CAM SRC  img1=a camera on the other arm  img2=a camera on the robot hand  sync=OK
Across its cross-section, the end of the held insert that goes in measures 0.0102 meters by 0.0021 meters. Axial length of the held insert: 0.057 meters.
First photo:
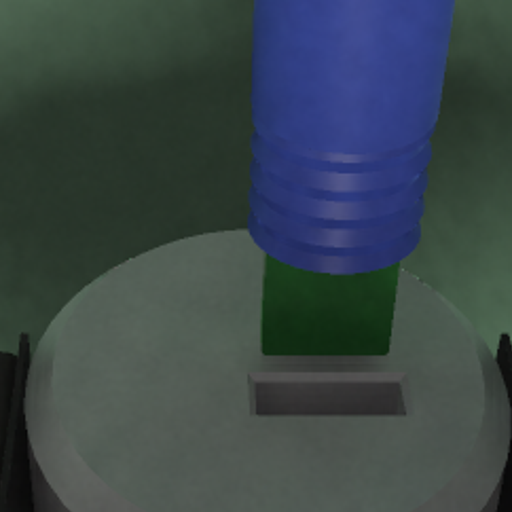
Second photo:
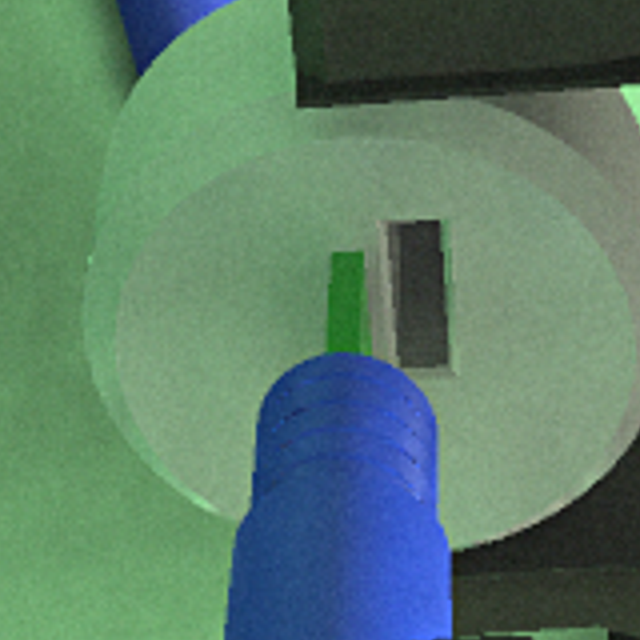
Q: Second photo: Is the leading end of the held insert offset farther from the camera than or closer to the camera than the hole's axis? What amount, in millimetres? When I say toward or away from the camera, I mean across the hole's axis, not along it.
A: Farther, 0.5 mm
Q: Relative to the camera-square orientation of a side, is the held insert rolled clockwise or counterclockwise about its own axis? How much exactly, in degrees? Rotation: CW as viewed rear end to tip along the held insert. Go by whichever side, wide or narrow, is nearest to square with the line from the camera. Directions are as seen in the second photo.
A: Counterclockwise, 7°
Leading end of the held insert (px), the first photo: (323, 347)
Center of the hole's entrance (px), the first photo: (329, 393)
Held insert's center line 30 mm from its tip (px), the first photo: (350, 25)
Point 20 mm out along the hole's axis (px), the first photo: (348, 190)
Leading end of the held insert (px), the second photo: (353, 313)
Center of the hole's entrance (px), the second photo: (418, 301)
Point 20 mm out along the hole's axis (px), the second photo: (414, 502)
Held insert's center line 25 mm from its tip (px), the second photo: (341, 573)
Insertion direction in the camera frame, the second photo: [-0.01, -0.73, 0.68]
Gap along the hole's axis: 0.9 mm
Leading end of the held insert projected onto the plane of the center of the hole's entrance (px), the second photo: (354, 305)
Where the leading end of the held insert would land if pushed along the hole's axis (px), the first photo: (322, 354)
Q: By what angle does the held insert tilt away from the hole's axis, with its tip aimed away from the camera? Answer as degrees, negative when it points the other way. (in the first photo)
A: 0
